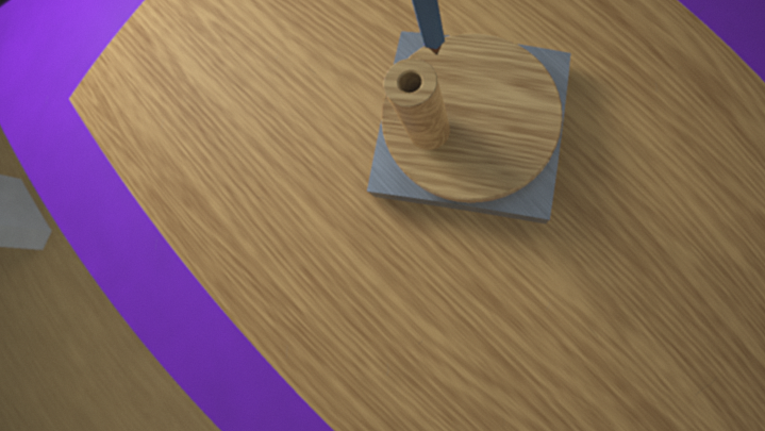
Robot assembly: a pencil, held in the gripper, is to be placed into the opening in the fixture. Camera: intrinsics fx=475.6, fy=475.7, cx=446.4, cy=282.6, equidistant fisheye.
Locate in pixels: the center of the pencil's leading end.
(436, 54)

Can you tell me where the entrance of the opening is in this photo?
(410, 81)

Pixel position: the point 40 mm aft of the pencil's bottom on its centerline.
(426, 7)

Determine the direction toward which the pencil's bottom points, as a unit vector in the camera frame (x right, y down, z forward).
[0.08, 0.01, 1.00]

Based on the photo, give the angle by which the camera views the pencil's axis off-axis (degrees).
28°

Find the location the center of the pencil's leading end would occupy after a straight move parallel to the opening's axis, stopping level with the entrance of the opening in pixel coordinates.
(437, 59)

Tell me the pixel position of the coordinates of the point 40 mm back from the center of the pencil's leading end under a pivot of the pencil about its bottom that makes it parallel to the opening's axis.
(425, 7)

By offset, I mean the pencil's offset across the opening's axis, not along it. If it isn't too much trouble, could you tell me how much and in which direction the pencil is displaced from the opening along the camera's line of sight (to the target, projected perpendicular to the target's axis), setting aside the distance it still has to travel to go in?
7.0 mm away from the camera
